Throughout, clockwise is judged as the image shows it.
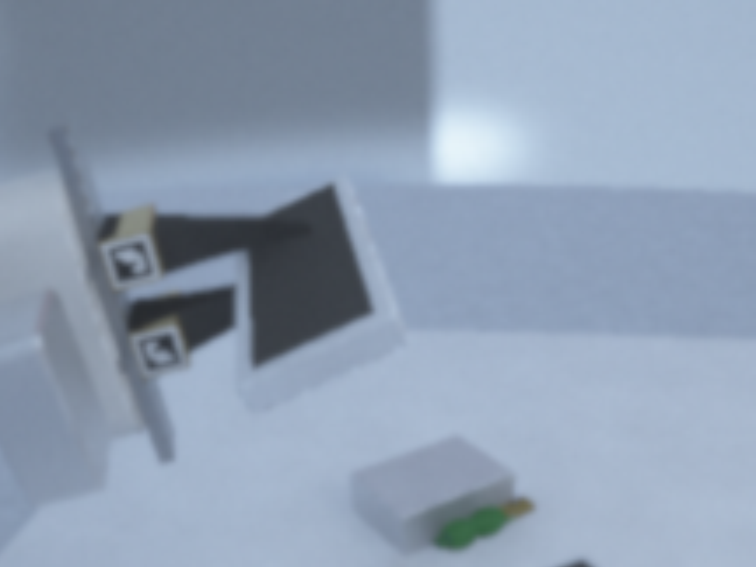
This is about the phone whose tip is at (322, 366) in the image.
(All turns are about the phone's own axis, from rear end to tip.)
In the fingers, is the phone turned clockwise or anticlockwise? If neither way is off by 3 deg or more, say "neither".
anticlockwise
